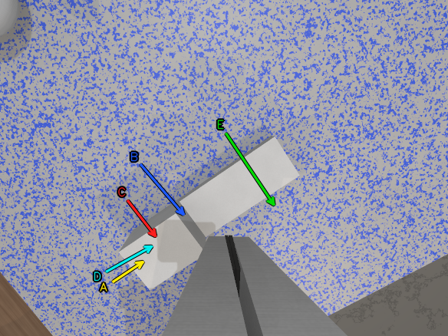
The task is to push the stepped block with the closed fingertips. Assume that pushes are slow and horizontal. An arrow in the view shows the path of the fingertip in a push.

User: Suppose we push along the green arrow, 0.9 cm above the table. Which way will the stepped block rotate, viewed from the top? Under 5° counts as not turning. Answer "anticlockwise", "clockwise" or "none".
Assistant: clockwise
